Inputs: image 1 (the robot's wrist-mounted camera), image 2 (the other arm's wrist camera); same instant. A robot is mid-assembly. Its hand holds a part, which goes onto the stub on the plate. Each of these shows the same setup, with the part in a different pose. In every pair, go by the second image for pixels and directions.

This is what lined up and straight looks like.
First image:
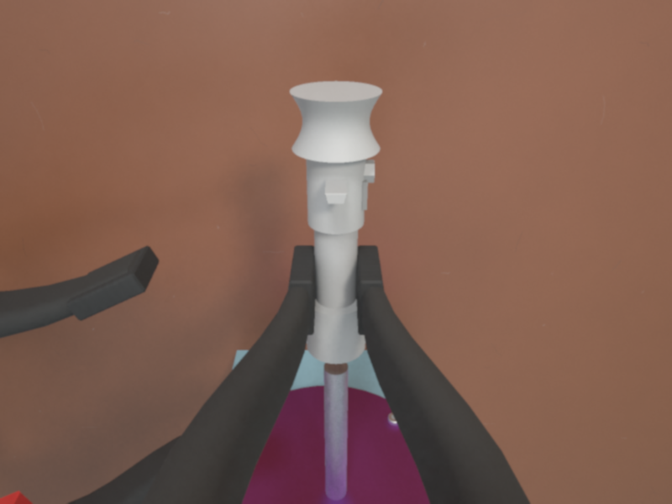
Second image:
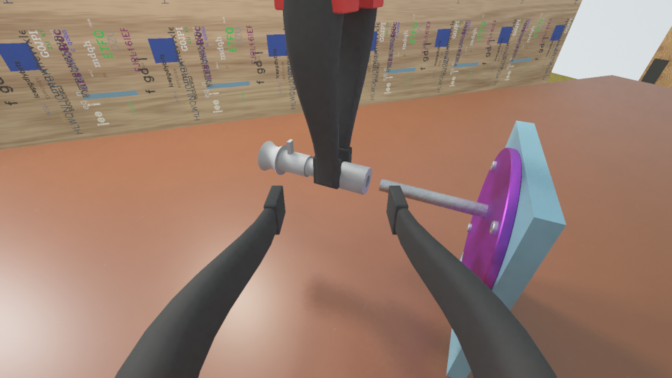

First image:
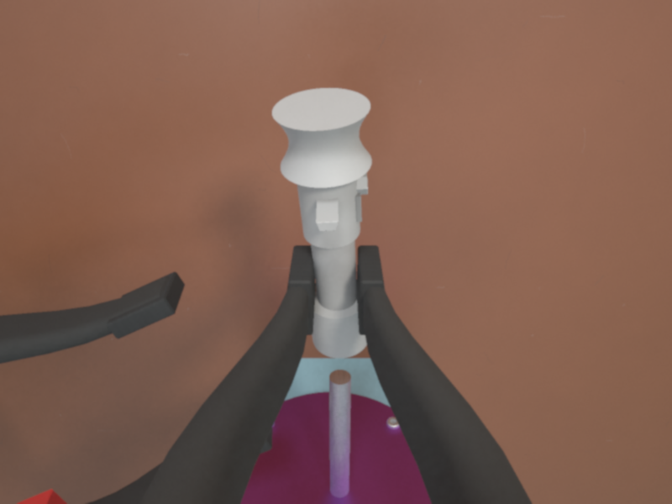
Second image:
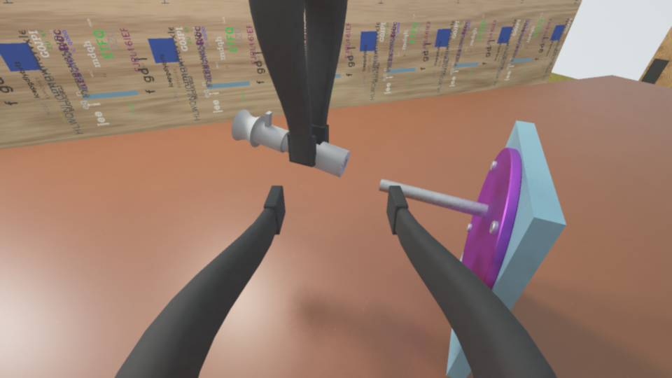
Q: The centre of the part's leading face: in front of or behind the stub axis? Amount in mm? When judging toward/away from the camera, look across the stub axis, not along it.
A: 4.4 mm in front
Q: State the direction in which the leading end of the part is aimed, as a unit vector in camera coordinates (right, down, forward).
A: [0.92, 0.36, -0.16]

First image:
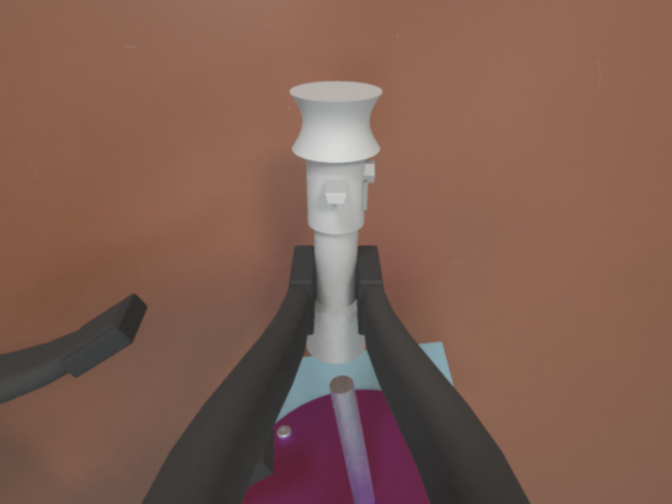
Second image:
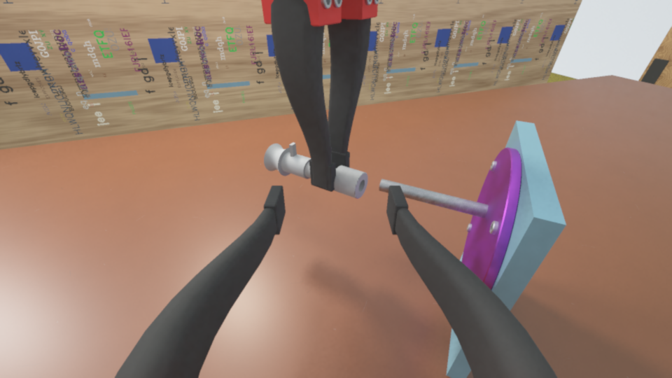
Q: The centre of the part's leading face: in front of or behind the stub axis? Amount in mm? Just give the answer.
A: 2.7 mm behind
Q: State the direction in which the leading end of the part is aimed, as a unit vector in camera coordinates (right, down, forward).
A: [0.84, 0.29, -0.45]
